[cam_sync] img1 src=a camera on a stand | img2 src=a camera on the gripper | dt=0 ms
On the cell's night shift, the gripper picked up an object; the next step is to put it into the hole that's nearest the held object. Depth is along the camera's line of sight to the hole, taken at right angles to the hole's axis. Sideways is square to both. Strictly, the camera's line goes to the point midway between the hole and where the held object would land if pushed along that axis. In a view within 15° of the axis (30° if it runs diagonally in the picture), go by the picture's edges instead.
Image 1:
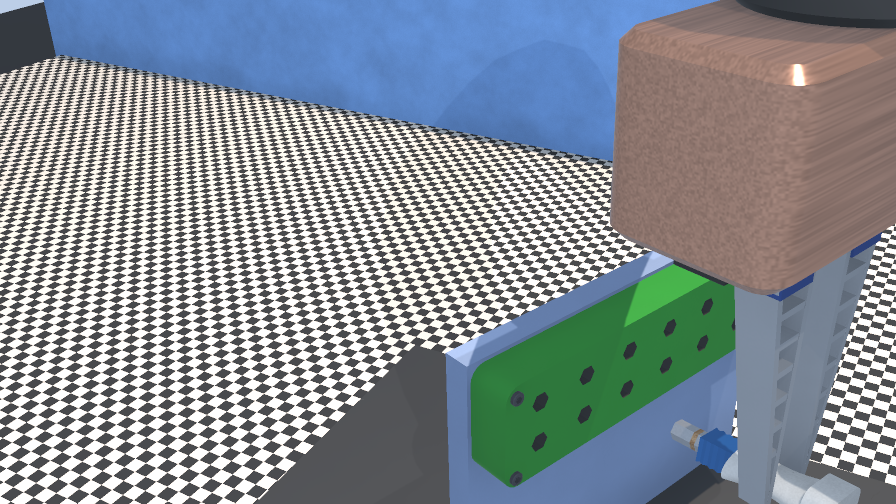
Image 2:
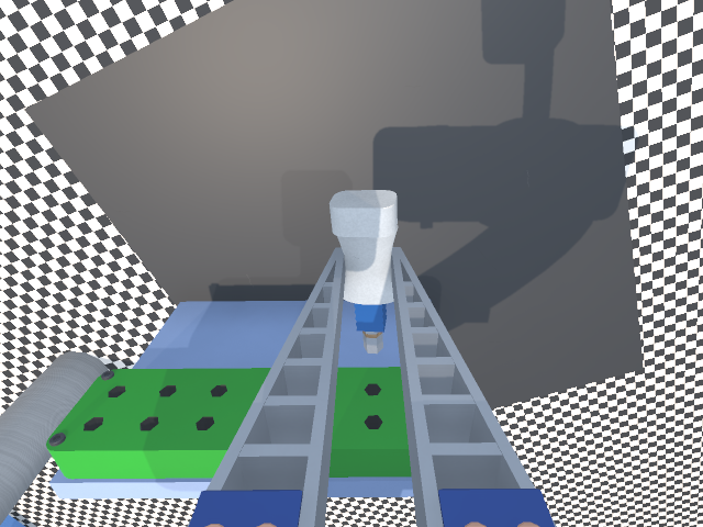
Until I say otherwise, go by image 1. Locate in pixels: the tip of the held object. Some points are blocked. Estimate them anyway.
[676, 428]
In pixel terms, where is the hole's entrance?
[587, 375]
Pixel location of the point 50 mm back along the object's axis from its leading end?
[794, 490]
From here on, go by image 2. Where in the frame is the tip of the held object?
[373, 347]
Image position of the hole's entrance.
[373, 422]
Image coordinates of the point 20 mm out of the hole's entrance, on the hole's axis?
[373, 392]
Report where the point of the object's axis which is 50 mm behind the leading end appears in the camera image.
[366, 245]
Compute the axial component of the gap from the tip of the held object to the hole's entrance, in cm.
4.71 cm
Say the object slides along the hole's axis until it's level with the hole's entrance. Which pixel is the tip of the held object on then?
[373, 422]
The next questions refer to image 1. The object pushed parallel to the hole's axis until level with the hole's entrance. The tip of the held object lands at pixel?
[586, 375]
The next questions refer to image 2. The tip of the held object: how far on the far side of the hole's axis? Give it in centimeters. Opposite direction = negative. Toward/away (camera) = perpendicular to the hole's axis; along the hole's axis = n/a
-0.01
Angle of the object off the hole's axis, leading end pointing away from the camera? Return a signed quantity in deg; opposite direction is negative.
+2
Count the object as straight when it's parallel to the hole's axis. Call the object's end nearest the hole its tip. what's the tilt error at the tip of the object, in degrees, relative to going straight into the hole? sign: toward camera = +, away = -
-2°
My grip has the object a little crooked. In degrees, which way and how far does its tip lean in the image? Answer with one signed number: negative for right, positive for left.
-3°
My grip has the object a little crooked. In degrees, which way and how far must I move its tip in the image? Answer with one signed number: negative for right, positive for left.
3°
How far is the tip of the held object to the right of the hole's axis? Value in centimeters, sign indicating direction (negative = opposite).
+0.01
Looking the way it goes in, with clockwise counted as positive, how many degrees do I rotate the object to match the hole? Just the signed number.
-9
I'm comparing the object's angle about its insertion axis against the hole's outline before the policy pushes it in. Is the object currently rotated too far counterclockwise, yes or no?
No.
